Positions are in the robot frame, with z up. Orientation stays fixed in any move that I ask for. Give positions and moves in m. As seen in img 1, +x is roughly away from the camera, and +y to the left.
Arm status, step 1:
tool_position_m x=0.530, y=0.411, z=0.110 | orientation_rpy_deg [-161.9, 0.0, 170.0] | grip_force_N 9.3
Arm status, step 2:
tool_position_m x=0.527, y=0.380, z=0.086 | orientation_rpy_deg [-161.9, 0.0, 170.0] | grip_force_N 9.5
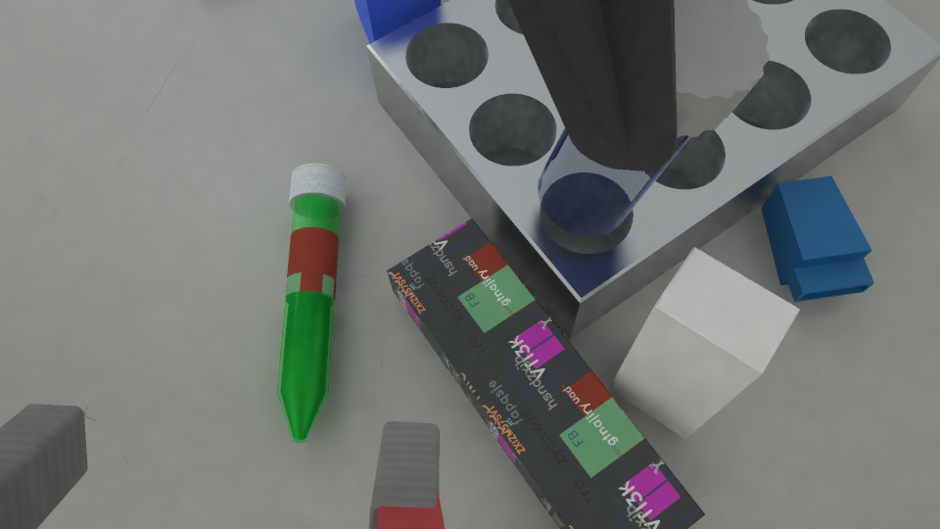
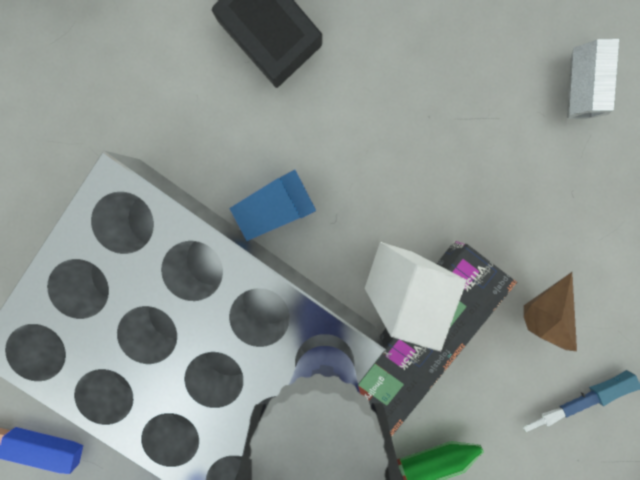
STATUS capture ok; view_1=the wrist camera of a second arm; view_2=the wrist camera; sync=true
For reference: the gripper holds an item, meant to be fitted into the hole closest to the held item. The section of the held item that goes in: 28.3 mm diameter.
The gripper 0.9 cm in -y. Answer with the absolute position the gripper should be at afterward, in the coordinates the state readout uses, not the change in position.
x=0.527, y=0.371, z=0.086
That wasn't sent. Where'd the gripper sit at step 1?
x=0.530, y=0.411, z=0.110
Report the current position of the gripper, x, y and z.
x=0.527, y=0.380, z=0.086
